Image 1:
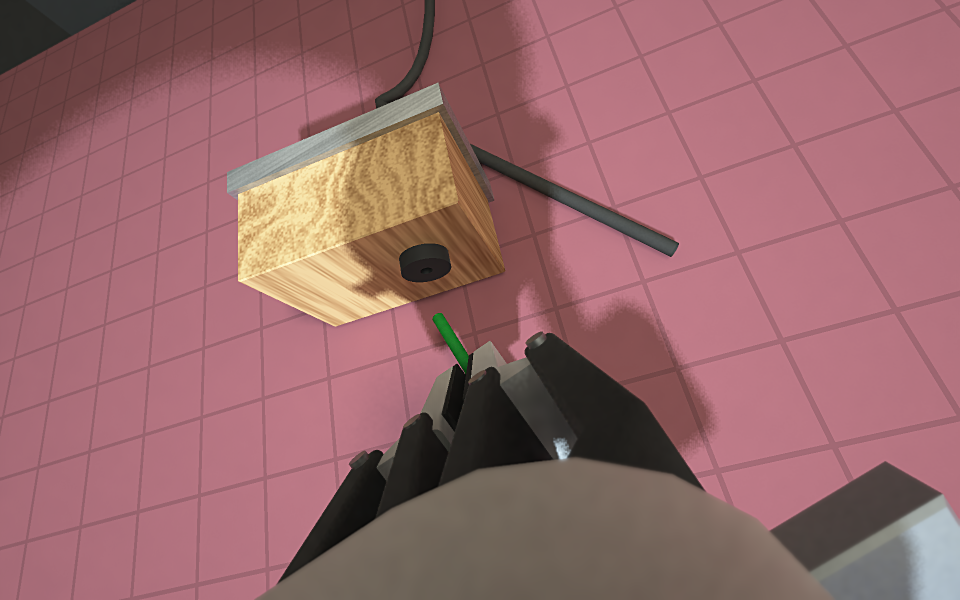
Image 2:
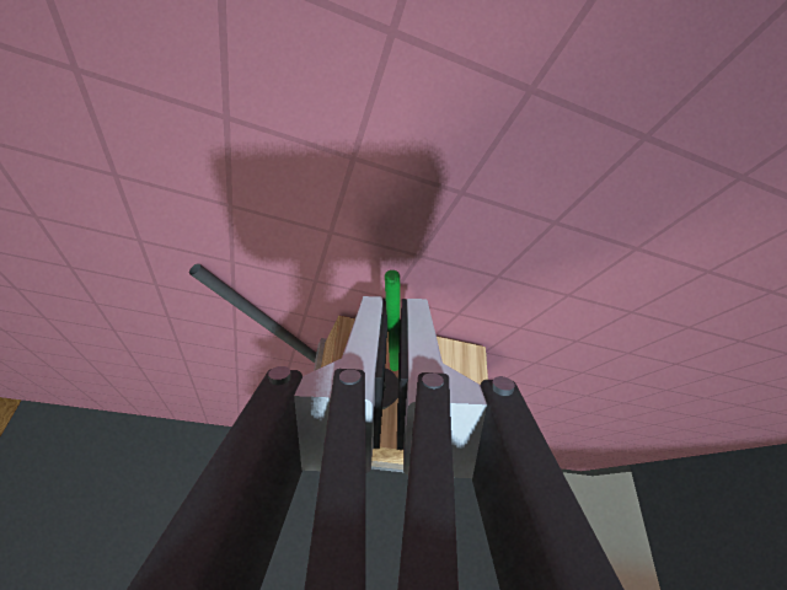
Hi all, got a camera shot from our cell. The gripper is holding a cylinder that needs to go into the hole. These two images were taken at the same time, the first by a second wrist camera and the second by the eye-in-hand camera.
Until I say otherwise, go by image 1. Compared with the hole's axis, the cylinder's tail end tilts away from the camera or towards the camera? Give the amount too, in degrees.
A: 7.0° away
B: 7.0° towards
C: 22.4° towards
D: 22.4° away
B
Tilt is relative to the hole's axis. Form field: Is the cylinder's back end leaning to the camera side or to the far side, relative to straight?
The back end leans 7.0° to the camera side.
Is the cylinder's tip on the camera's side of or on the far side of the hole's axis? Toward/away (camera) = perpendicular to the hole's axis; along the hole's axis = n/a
far side
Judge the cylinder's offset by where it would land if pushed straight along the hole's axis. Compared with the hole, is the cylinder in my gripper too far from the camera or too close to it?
It's too far from the camera.
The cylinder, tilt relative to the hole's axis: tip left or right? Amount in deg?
19.1° left
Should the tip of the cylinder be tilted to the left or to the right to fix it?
The tip should be tilted to the right.
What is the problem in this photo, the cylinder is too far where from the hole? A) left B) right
B
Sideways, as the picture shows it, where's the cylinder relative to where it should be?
Too far right
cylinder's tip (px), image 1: [436, 315]
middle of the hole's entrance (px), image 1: [426, 270]
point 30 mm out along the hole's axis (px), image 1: [441, 353]
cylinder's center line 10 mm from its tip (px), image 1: [451, 339]
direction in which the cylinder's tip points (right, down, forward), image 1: [-0.50, -0.74, 0.45]
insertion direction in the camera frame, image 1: [-0.20, -0.90, 0.40]
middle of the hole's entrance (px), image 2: [381, 386]
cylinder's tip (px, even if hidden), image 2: [394, 366]
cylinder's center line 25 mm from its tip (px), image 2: [394, 340]
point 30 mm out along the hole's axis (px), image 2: [406, 362]
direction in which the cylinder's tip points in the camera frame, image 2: [0.01, 0.52, 0.85]
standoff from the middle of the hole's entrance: 0.016 m
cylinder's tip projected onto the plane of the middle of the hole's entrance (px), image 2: [382, 378]
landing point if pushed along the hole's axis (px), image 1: [429, 274]
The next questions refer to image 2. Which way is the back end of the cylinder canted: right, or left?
It's canted left.
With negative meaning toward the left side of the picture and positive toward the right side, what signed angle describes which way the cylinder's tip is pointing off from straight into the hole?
+20.2°
